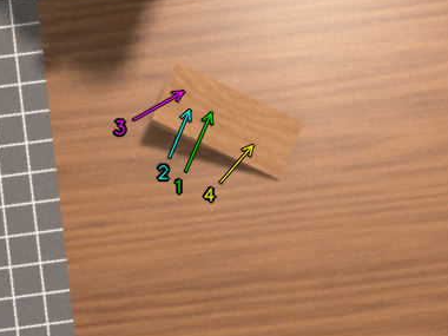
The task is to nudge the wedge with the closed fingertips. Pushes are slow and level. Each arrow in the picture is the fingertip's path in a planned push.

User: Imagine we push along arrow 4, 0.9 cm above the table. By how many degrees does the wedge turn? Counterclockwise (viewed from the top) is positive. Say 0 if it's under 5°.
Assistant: 25
